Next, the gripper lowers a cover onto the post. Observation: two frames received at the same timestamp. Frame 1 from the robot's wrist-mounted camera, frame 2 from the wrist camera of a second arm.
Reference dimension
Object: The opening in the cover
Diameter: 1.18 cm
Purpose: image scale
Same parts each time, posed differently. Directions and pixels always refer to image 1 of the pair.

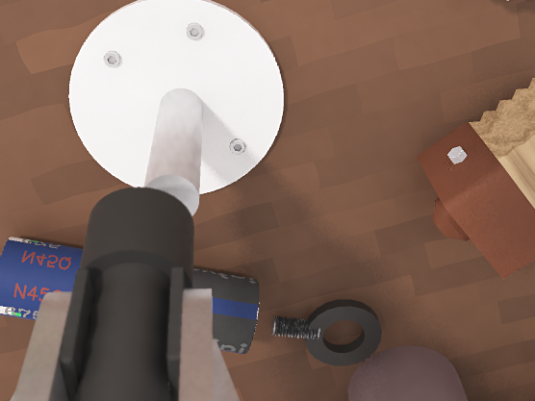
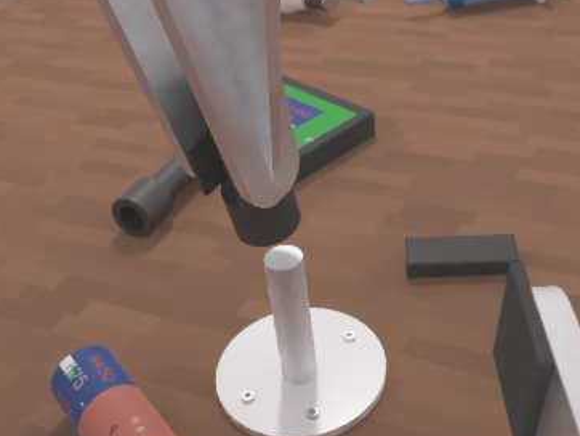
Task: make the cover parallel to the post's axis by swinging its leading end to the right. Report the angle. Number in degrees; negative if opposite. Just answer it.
3
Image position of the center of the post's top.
(170, 200)

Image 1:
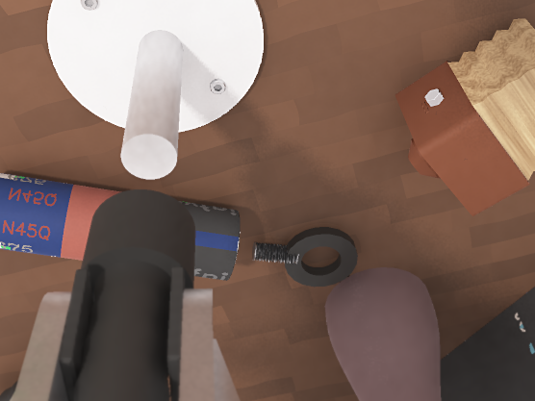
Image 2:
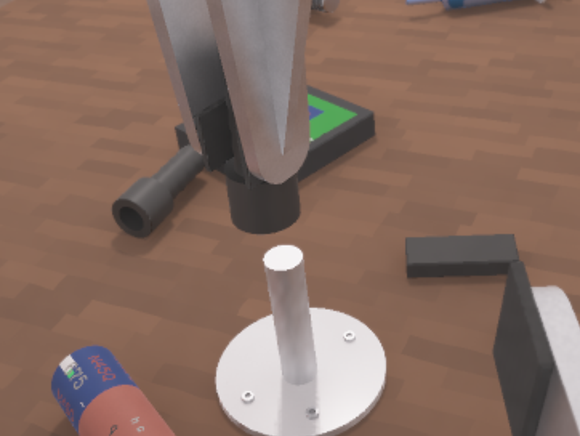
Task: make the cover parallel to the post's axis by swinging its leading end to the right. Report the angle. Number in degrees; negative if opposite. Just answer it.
-1
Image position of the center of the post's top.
(149, 157)

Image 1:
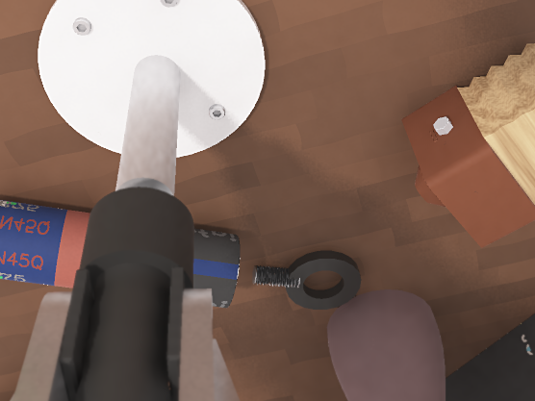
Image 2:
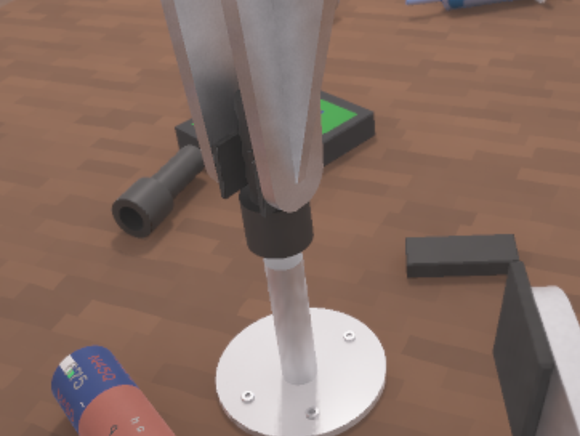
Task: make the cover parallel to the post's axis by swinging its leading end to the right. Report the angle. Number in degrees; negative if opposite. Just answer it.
0
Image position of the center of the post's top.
(144, 200)

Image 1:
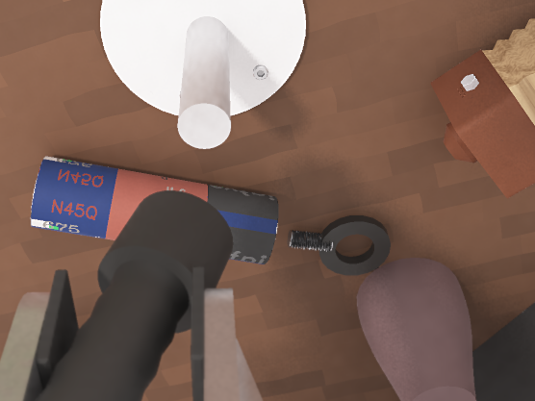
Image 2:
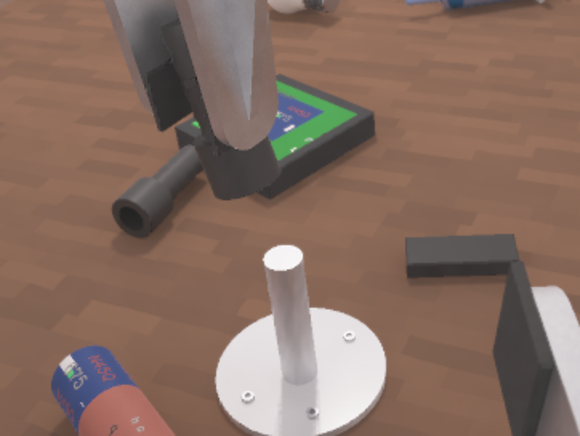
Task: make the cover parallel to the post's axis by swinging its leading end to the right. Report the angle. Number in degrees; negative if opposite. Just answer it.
-17
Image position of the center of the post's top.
(204, 126)
